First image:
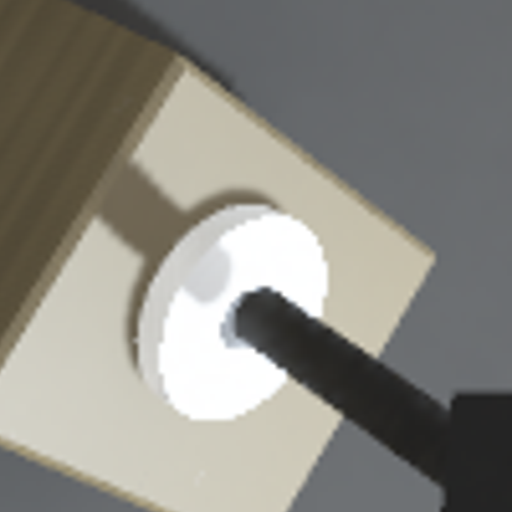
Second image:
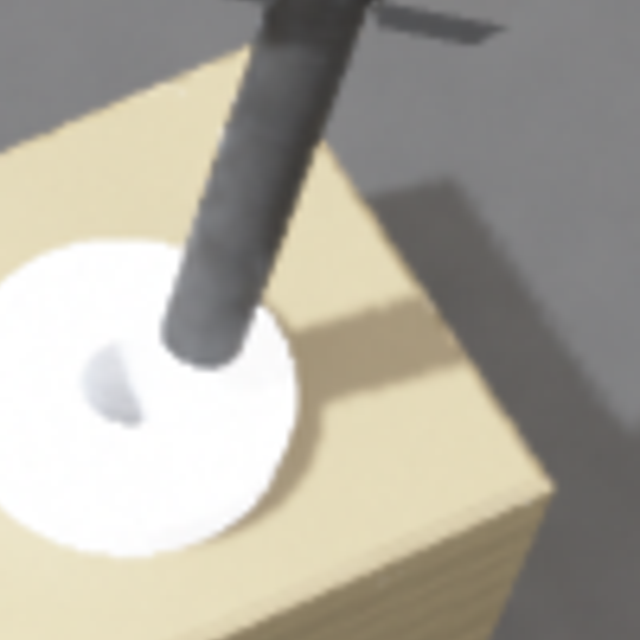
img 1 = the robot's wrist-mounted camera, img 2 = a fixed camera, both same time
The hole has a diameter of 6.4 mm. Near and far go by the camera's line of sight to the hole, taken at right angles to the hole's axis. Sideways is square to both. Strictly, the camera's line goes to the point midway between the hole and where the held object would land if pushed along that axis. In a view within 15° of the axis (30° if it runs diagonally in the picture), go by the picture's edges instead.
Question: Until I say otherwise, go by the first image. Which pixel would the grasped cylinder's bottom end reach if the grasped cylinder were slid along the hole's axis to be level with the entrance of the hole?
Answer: (227, 297)

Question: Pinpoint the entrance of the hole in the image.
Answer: (246, 319)

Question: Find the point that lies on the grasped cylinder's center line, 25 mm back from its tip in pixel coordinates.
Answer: (436, 442)

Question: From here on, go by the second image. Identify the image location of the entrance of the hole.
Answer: (128, 383)

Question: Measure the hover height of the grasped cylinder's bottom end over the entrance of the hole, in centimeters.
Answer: 0.41 cm

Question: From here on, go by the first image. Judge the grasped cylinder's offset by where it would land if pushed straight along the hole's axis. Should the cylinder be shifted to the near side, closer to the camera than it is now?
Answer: No

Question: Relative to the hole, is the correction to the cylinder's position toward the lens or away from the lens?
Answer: Away from the lens

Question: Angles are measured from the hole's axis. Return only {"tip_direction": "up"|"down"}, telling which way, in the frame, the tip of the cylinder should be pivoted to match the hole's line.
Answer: {"tip_direction": "down"}

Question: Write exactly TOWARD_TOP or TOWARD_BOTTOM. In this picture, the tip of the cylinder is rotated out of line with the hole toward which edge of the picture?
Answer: TOWARD_TOP

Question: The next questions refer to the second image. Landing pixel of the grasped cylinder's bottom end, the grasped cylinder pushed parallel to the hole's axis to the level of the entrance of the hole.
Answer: (191, 368)

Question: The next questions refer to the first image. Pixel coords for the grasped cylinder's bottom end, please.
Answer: (258, 315)

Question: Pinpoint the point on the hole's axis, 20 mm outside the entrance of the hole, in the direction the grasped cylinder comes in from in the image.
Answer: (403, 409)

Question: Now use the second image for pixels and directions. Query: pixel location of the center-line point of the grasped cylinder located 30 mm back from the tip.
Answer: (314, 13)

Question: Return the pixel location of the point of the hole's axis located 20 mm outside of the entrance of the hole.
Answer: (178, 211)

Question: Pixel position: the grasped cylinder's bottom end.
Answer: (201, 335)

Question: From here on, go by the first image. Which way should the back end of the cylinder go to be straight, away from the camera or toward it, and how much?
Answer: Away from the camera, 7 degrees.

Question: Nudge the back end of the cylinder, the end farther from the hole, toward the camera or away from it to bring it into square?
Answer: Away from it
